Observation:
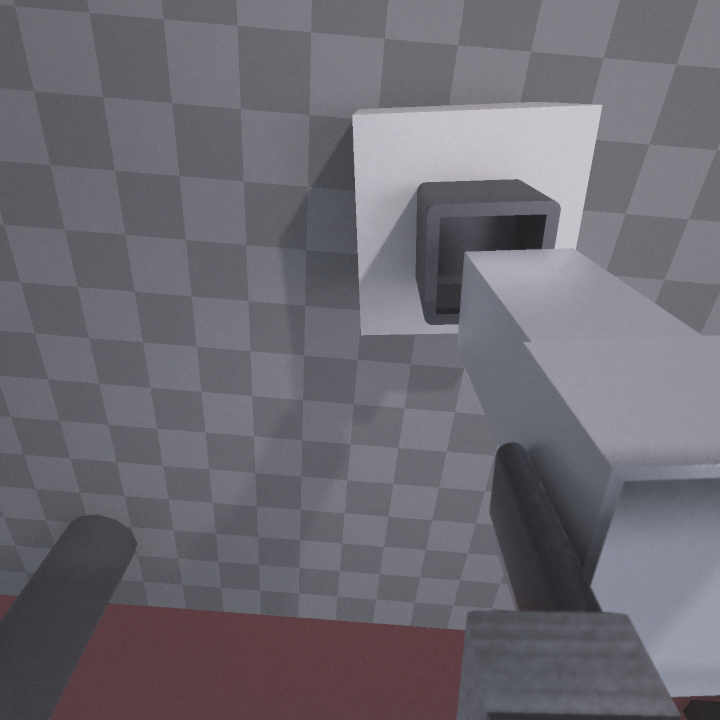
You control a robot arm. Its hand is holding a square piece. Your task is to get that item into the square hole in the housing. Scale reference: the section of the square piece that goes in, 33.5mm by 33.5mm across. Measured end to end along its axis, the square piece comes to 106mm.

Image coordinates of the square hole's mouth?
(488, 267)

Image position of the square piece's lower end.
(512, 301)

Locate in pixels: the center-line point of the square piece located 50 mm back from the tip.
(576, 381)

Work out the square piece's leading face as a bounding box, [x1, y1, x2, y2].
[456, 248, 573, 348]

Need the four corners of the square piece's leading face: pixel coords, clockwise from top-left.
(464, 251), (573, 248), (554, 345), (456, 348)

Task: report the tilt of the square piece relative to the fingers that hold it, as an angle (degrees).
5.3 degrees

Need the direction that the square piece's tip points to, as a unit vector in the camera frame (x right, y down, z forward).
[-0.02, -0.49, 0.87]

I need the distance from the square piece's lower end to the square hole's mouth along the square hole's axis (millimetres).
24.1 mm

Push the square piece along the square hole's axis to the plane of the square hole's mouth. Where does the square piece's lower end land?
(495, 276)

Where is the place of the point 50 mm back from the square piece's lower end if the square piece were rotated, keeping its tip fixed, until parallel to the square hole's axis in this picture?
(564, 381)

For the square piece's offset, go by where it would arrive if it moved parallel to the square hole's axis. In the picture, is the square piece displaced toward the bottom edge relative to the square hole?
Yes

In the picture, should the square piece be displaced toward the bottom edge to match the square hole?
No

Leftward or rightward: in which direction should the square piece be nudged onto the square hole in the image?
Leftward

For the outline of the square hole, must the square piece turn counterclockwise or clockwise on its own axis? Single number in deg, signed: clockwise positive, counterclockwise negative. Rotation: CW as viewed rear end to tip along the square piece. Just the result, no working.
-0.5

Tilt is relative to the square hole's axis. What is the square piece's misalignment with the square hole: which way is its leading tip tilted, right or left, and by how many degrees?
Left, 3.0 degrees

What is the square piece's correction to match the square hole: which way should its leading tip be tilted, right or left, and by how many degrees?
Right, 3.0 degrees

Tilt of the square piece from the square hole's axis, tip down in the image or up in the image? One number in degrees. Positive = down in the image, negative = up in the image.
0.1
